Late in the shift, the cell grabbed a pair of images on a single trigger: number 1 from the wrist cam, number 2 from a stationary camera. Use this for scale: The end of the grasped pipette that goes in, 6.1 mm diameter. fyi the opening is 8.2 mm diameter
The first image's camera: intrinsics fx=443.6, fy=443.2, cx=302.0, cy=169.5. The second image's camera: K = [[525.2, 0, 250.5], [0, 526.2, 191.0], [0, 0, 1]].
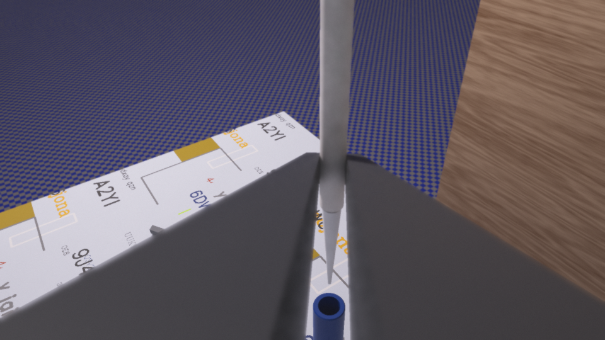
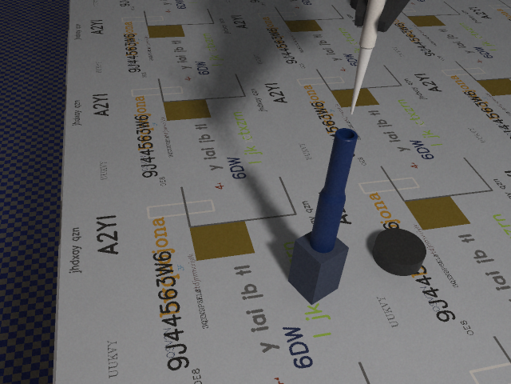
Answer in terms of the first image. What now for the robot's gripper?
It's lined up and straight, so push it straight in.
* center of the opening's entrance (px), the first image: [329, 305]
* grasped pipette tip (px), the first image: [329, 282]
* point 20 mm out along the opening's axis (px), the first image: [330, 270]
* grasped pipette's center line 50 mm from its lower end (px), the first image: [332, 172]
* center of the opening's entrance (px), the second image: [346, 134]
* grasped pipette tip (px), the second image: [351, 113]
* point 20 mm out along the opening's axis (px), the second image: [353, 101]
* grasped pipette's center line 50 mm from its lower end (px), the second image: [372, 19]
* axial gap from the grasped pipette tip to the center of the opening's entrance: 13.0 mm
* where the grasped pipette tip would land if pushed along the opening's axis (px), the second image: [346, 134]
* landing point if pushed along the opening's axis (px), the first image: [328, 304]
